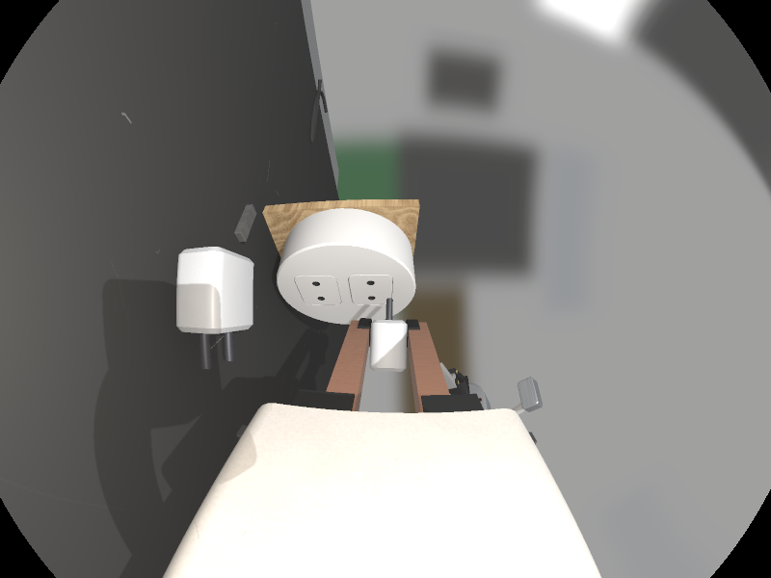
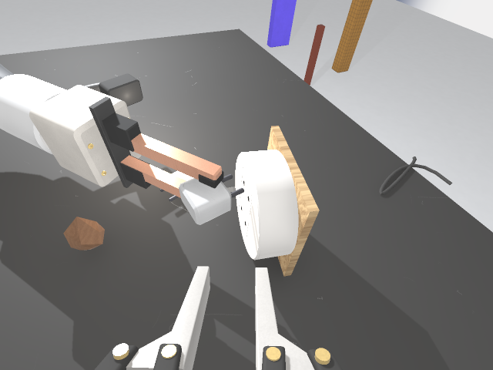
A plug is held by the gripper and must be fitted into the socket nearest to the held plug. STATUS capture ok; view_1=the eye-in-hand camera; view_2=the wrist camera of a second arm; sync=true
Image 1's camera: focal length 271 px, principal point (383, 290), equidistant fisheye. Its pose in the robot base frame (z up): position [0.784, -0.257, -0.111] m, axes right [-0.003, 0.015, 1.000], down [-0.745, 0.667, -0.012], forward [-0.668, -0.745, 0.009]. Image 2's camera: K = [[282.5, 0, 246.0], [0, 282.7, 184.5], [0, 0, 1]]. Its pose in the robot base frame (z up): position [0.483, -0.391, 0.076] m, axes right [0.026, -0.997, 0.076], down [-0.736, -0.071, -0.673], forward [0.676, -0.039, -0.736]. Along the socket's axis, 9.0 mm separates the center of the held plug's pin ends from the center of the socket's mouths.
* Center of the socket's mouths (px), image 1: (371, 290)
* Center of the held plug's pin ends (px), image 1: (389, 301)
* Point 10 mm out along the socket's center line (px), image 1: (371, 302)
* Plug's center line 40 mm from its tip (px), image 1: (387, 359)
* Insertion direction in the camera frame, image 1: [-0.01, -0.83, 0.56]
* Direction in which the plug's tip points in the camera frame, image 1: [0.03, -0.97, 0.24]
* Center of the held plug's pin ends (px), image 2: (237, 182)
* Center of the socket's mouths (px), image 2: (246, 190)
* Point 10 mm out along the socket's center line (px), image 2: (235, 192)
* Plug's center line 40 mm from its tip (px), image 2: (196, 201)
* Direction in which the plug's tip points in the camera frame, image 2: [0.84, -0.39, 0.38]
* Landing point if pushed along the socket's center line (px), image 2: (247, 181)
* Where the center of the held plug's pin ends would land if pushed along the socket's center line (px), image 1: (389, 290)
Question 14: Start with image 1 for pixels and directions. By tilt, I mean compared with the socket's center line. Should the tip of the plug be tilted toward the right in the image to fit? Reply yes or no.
no
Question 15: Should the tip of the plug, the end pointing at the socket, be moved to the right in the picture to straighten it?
No
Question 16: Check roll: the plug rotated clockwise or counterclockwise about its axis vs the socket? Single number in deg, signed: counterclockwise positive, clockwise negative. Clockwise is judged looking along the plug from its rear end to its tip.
0.0
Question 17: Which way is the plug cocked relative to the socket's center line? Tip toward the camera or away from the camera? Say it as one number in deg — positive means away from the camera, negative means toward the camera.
-20.7
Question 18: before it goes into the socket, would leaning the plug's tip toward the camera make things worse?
yes
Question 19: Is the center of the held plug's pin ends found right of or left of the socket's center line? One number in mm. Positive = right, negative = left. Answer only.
12.8
